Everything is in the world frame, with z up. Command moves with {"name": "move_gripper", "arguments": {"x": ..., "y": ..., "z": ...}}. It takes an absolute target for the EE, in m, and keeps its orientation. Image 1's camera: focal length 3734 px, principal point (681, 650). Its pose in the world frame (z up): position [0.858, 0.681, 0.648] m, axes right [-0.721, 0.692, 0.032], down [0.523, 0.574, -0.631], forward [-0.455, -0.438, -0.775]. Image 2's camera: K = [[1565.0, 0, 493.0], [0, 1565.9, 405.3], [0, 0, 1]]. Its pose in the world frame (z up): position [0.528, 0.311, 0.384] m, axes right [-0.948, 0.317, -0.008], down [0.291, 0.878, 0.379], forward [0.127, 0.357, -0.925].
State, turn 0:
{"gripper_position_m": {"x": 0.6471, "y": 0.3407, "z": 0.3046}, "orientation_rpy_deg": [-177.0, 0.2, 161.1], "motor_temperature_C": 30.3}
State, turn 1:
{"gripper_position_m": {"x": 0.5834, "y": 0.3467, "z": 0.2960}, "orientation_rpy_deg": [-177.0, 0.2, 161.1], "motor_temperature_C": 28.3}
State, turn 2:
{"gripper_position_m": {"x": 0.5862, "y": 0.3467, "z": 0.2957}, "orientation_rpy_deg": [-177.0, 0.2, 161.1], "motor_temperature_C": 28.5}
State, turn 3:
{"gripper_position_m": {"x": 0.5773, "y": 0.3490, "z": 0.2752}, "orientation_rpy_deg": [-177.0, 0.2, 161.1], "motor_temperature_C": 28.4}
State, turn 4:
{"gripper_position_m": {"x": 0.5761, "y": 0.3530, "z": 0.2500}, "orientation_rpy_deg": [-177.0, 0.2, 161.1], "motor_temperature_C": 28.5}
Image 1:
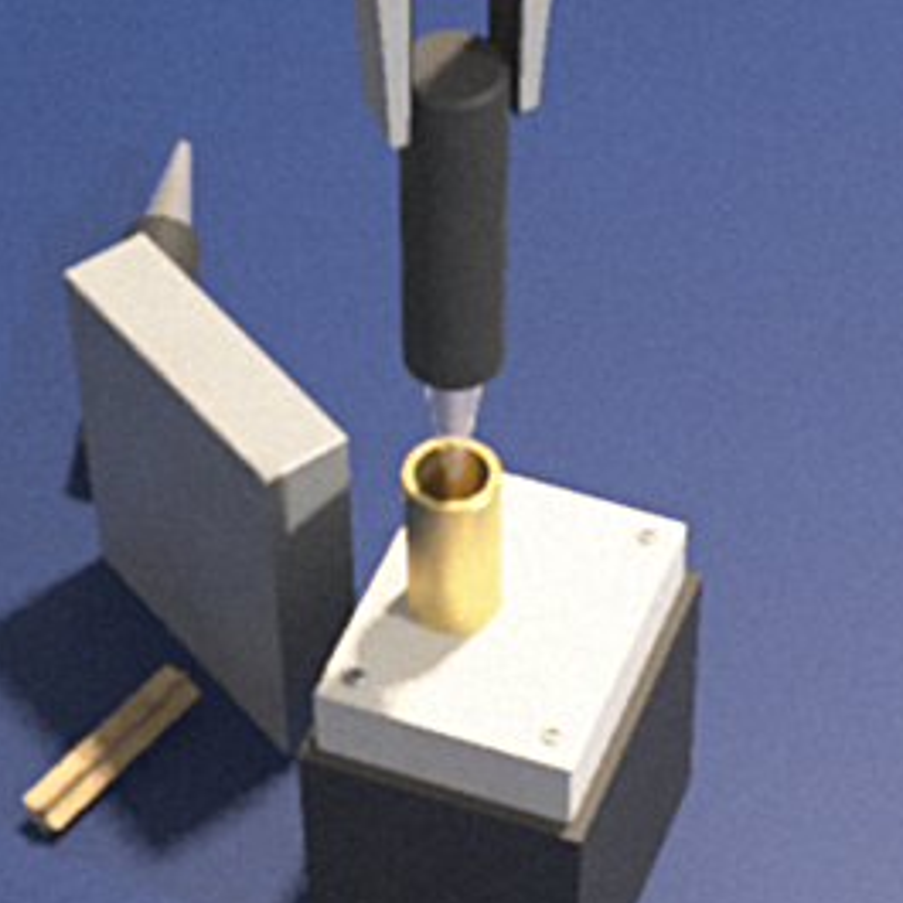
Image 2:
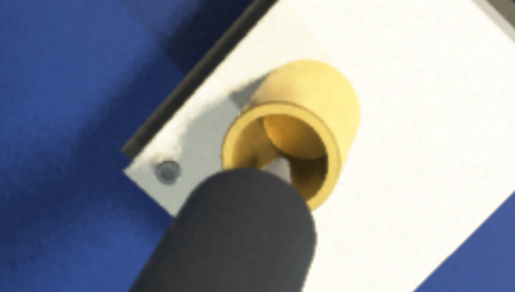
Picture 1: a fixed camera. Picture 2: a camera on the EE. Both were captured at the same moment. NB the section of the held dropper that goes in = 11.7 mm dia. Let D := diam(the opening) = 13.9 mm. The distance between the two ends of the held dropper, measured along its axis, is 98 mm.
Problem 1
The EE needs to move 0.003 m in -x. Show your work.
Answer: Now at {"x": 0.5761, "y": 0.3530, "z": 0.2500}
Move by {"x": -0.0030, "y": 0.0000, "z": 0.0000}
x: 0.5761 - 0.0030 = 0.5731
y: 0.3530 + 0.0000 = 0.3530
z: 0.2500 + 0.0000 = 0.2500
So: {"name": "move_gripper", "arguments": {"x": 0.5731, "y": 0.3530, "z": 0.2500}}
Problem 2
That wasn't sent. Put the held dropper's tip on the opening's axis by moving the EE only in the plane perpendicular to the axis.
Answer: {"name": "move_gripper", "arguments": {"x": 0.5760, "y": 0.3524, "z": 0.2500}}
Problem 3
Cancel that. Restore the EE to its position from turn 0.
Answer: {"name": "move_gripper", "arguments": {"x": 0.6471, "y": 0.3407, "z": 0.3046}}
